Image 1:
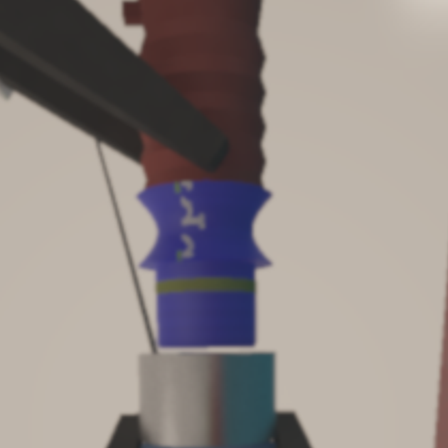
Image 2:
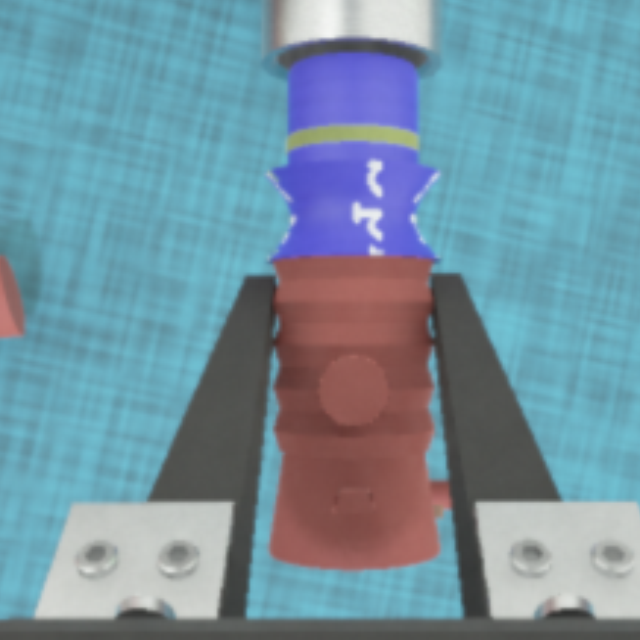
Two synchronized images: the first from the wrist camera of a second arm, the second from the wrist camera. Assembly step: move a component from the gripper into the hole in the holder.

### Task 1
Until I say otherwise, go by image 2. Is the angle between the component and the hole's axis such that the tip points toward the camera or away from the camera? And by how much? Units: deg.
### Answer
0 degrees
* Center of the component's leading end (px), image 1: (206, 348)
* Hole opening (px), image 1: (206, 352)
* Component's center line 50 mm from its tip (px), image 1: (202, 94)
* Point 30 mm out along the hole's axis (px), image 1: (204, 203)
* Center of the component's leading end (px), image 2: (352, 71)
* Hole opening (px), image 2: (351, 65)
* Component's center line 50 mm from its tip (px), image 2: (353, 387)
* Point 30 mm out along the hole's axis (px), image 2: (352, 254)
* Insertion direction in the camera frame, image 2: [0.00, -1.00, 0.05]
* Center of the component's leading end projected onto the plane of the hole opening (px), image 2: (352, 65)
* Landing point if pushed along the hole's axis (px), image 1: (207, 352)
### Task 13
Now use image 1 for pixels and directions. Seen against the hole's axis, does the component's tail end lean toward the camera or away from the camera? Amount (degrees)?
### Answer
0 degrees
